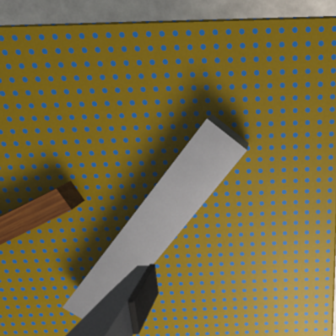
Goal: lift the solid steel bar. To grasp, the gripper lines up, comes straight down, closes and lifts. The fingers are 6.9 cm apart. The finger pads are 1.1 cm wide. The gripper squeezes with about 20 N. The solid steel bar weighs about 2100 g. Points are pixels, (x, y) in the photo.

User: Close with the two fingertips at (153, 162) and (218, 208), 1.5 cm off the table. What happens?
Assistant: It swings in the fingers, since they grip too far from its center of mass.
